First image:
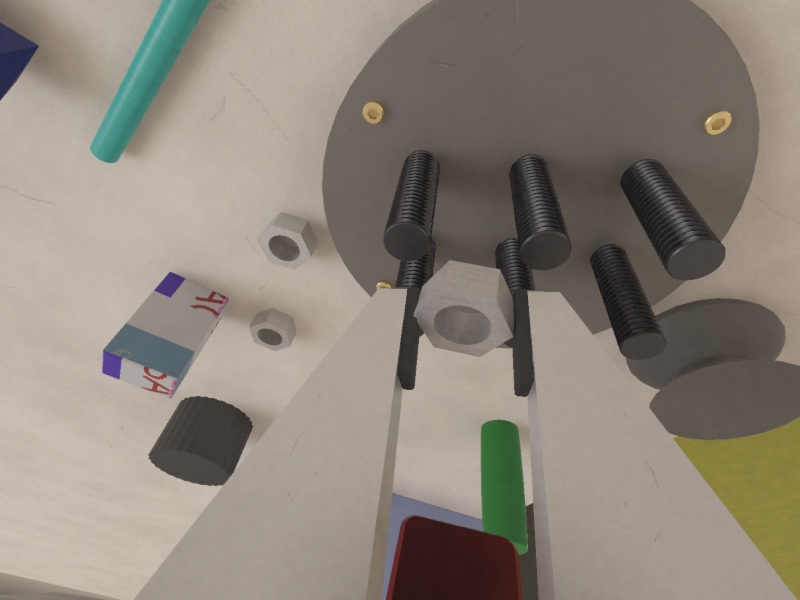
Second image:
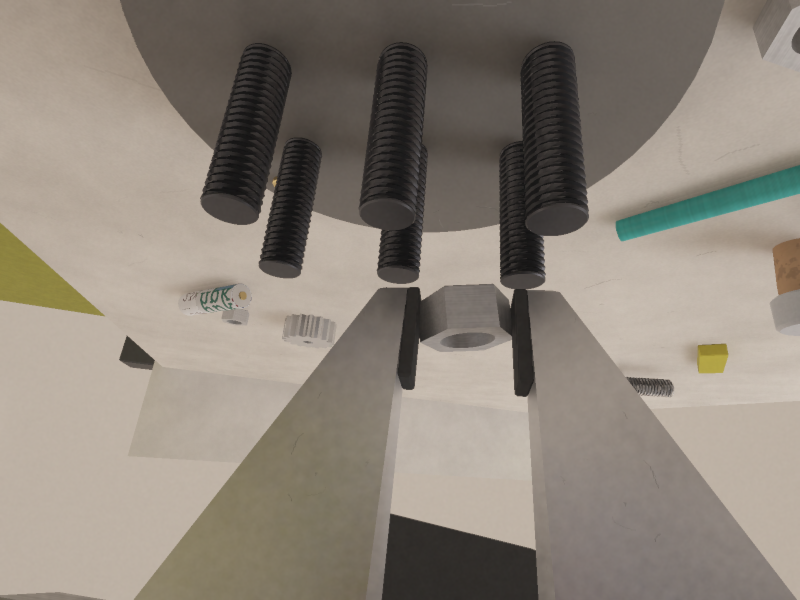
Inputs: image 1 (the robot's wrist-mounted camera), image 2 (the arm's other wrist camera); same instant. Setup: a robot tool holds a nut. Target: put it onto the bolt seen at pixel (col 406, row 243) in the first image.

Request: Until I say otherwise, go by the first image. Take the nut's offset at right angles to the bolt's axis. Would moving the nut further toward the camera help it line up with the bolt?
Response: Yes
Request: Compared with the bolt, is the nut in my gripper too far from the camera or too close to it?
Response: It's too far from the camera.
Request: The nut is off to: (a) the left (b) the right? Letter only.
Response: b
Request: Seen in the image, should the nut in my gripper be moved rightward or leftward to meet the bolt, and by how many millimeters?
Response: Leftward, 13 mm
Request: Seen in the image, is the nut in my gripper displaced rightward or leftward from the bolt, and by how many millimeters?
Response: Rightward, 13 mm
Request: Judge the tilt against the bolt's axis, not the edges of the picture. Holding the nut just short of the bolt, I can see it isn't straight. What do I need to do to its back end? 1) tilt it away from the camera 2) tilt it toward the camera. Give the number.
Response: 2
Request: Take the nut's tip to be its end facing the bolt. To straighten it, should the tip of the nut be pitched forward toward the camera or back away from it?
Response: The tip should be pitched back away from the camera.
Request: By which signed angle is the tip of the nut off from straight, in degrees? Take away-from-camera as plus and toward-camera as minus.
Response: -2°
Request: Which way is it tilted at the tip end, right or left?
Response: right
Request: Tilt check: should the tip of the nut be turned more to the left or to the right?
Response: left
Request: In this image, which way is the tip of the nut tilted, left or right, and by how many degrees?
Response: Right, 7 degrees
